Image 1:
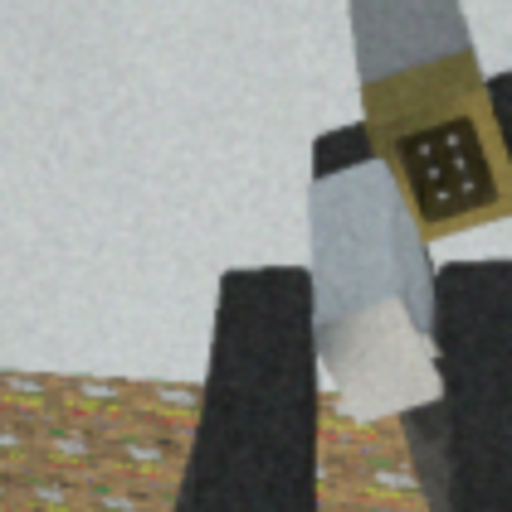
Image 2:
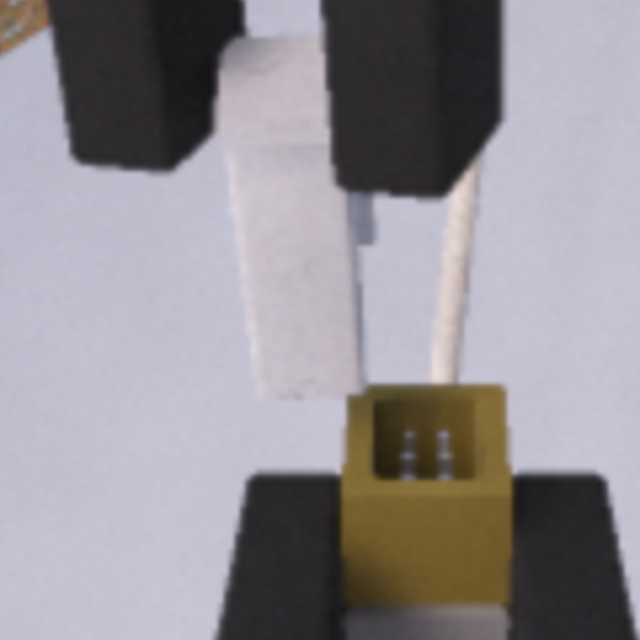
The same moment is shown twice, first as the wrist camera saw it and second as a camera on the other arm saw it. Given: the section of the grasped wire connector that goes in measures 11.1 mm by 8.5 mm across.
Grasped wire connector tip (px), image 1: [363, 209]
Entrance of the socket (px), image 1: [447, 171]
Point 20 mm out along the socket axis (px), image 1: [469, 268]
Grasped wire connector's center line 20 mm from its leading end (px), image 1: [374, 331]
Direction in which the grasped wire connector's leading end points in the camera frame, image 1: [-0.06, -0.59, 0.81]
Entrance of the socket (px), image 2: [426, 437]
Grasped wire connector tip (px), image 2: [312, 357]
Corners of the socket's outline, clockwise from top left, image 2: [374, 398], [479, 398], [483, 479], [370, 479]
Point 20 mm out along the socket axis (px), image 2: [426, 213]
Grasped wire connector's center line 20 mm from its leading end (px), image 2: [289, 133]
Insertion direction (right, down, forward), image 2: [0.00, 0.82, 0.57]
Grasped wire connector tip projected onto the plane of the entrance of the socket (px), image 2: [315, 422]
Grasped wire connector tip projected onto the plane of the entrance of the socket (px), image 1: [360, 181]
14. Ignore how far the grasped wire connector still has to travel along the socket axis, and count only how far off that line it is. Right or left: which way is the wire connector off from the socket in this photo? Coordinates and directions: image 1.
It's off to the left.
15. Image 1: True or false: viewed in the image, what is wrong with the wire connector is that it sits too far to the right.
False
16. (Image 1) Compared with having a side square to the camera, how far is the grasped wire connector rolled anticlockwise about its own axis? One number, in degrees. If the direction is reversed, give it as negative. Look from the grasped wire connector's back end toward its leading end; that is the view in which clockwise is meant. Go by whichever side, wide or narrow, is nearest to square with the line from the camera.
18
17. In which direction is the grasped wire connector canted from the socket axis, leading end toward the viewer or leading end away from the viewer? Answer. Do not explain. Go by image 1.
Toward
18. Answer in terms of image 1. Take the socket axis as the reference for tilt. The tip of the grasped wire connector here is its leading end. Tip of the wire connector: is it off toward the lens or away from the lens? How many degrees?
Toward the lens, 5°
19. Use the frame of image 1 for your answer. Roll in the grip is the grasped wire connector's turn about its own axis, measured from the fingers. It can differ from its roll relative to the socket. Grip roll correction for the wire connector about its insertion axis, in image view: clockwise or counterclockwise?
clockwise
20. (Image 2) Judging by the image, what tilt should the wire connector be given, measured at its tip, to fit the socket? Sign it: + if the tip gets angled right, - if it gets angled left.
-2°
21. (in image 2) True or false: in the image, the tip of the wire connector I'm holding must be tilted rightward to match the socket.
False
